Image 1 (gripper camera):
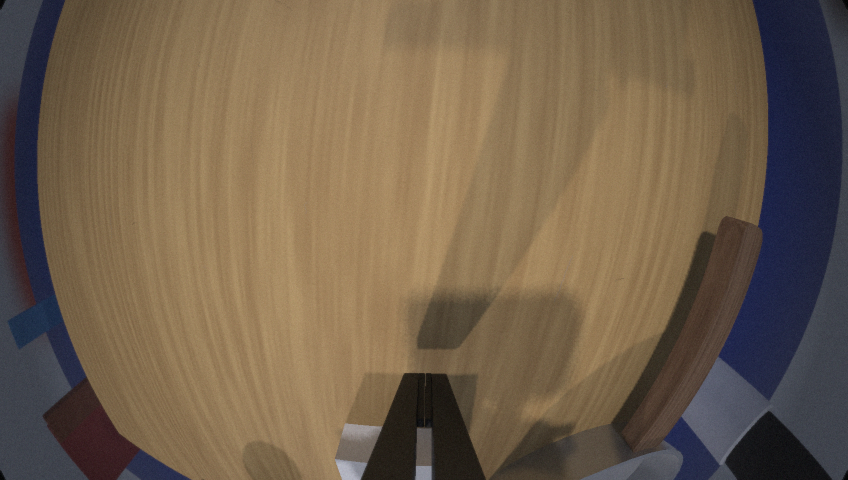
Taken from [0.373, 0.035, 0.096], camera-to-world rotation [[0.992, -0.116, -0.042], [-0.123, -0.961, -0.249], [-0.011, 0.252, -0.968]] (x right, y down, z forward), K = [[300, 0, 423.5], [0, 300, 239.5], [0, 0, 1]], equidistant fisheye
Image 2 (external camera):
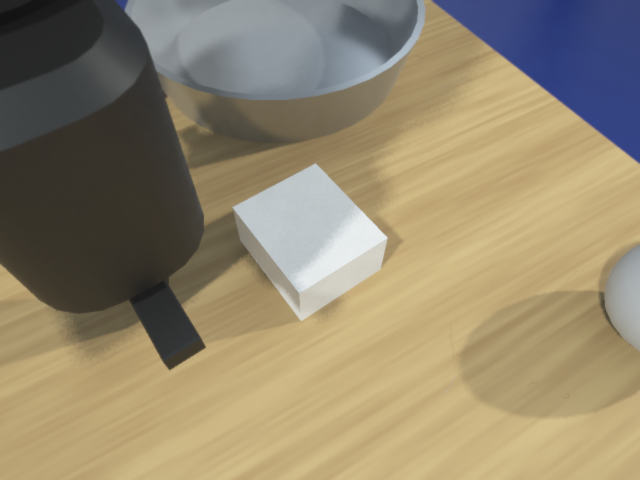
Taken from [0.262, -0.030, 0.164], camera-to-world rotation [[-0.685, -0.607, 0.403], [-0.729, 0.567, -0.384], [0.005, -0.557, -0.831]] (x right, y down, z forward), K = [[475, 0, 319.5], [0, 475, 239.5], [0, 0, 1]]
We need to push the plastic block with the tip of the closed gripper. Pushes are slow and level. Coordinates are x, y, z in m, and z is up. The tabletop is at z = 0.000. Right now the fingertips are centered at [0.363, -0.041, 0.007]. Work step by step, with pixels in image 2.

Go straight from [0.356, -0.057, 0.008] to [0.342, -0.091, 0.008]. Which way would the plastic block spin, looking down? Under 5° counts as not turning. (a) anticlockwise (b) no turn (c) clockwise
Center of mass: [308, 239]
Path: [199, 279] to [293, 248]
The line of the push goes through the center of mass.
That leaves almost no lever to turn it.
Answer: b
